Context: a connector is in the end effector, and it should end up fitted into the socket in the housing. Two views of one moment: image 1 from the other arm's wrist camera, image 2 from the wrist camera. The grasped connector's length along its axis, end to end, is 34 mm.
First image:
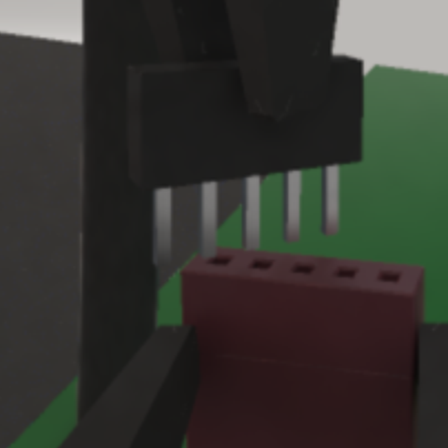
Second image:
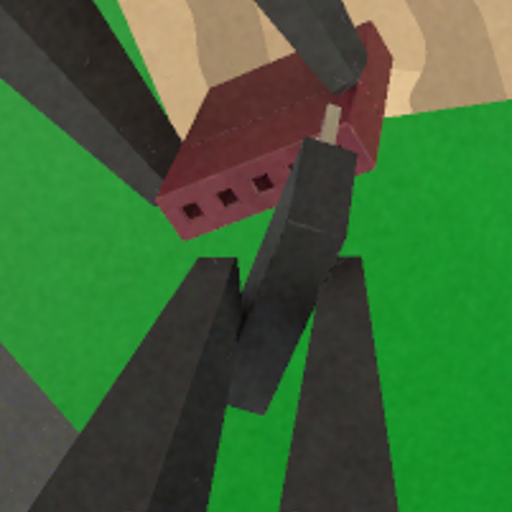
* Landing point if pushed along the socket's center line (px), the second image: (307, 166)
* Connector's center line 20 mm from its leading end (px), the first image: (250, 140)
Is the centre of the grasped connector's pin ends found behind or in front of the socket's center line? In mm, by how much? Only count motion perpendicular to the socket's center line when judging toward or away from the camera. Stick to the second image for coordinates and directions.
In front, 7.1 mm
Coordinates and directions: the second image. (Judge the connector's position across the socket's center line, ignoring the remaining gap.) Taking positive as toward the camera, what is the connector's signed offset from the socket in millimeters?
+7.1 mm
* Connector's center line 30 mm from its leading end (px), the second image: (279, 303)
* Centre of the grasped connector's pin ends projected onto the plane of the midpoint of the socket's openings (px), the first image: (250, 263)
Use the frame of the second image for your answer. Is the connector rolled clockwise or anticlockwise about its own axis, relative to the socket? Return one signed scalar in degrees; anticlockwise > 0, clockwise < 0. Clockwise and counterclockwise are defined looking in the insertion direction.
42
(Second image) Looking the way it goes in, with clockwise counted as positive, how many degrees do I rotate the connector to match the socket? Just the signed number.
+42
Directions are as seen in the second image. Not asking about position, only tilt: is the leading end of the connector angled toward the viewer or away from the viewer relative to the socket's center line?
Toward
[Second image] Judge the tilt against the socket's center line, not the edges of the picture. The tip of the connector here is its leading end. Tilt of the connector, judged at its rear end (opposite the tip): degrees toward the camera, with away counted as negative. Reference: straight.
-3°
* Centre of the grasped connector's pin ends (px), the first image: (250, 247)
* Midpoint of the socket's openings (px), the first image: (303, 267)
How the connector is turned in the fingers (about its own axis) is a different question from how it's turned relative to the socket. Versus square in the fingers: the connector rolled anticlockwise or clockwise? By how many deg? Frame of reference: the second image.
Clockwise, 22°
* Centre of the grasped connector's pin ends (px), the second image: (304, 176)
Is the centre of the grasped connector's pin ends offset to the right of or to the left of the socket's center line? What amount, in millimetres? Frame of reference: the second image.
Right, 7.1 mm
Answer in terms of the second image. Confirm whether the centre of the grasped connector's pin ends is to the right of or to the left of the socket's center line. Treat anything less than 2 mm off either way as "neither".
Right
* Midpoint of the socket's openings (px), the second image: (262, 185)
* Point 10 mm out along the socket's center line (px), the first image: (302, 215)
